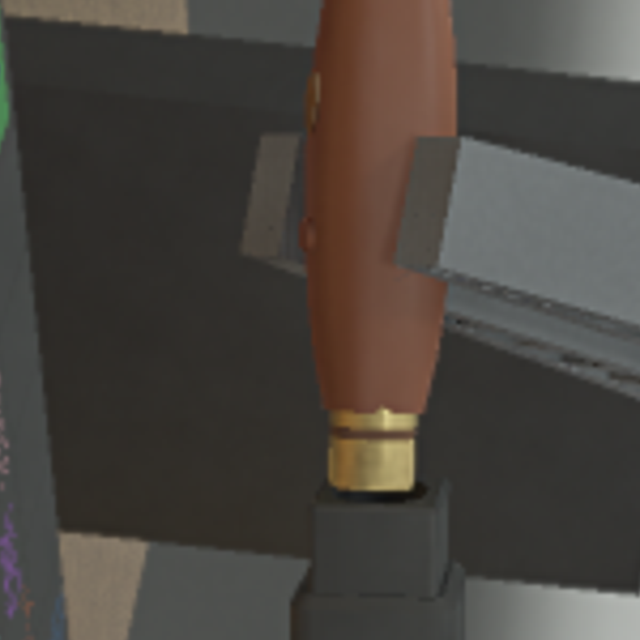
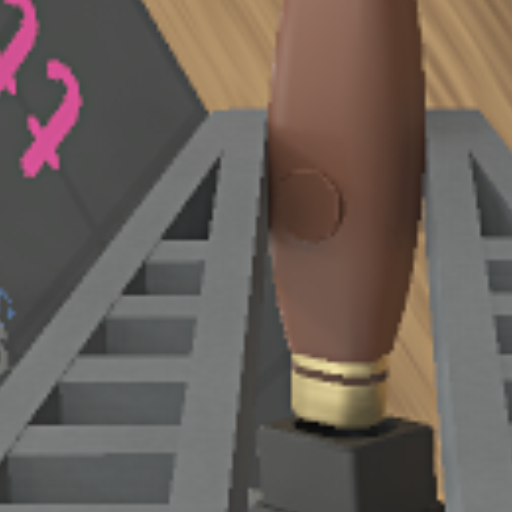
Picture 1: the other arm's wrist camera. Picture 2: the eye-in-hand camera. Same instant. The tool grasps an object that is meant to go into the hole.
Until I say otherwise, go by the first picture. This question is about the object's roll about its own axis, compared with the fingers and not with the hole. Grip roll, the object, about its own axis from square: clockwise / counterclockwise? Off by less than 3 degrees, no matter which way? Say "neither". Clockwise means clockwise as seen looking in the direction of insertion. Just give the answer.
Clockwise
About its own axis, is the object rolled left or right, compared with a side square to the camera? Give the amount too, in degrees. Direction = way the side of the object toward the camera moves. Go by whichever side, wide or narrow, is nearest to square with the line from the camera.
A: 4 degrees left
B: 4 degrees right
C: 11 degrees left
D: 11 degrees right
D
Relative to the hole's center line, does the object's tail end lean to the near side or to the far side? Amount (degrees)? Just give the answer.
7 degrees to the far side
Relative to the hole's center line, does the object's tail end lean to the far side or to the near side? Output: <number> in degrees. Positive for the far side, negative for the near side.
7
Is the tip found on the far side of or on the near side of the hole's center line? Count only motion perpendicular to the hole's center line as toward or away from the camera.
Near side
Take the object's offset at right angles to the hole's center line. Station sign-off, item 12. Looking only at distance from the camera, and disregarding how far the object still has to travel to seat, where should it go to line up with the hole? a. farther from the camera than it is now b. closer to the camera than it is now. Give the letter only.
a
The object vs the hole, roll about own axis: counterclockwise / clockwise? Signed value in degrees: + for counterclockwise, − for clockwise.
17
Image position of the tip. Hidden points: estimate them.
(370, 486)
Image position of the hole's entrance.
(380, 490)
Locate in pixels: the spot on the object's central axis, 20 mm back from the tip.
(378, 229)
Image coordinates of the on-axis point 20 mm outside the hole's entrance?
(383, 237)
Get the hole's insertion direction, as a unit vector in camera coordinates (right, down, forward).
[-0.01, 0.96, 0.27]
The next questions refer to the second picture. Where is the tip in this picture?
(338, 413)
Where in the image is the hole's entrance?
(345, 425)
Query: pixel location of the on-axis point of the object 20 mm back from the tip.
(344, 194)
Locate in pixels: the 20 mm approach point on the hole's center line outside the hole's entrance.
(334, 199)
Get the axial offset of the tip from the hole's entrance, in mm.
0.6
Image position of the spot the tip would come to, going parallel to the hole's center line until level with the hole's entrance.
(339, 420)
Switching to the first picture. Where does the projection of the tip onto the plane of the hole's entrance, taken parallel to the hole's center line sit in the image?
(370, 494)
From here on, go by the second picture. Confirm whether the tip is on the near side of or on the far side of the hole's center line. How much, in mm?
1.6 mm to the far side
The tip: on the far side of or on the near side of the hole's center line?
Far side
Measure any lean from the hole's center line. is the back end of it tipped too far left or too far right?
right
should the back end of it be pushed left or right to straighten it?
left
